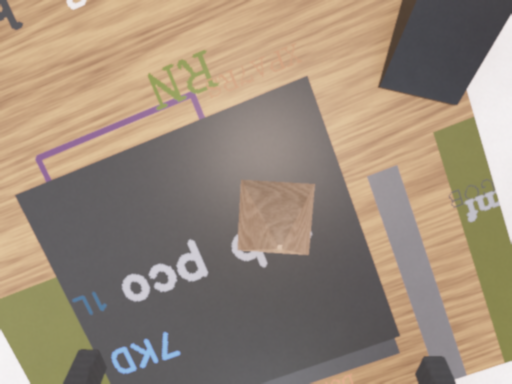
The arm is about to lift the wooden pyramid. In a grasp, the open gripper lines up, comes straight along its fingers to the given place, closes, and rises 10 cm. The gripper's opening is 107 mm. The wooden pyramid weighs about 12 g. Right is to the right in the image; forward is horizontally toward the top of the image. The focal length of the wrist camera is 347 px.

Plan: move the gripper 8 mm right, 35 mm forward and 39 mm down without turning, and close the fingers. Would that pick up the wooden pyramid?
Yes.

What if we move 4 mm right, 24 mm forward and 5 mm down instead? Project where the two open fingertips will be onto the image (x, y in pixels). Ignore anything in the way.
(117, 287) and (428, 292)
